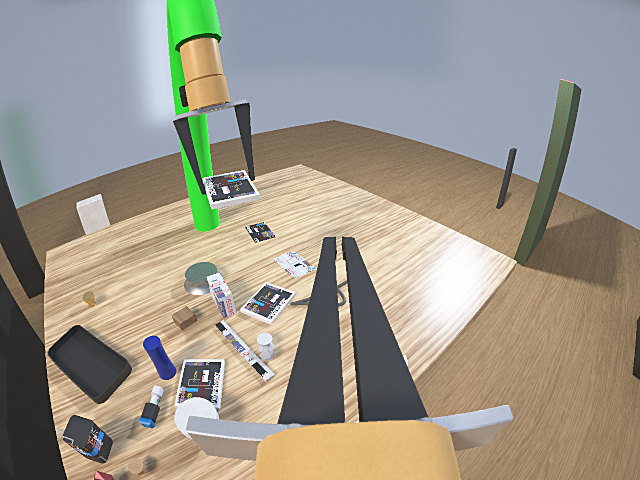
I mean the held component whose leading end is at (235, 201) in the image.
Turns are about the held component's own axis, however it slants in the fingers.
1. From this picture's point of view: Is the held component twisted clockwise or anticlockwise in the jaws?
clockwise
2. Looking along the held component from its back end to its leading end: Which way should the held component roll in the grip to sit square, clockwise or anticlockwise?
clockwise
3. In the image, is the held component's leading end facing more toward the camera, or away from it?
toward
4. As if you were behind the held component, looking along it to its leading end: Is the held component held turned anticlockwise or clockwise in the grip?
anticlockwise
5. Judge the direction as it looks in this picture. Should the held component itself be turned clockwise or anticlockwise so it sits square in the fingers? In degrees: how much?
anticlockwise, 5 deg
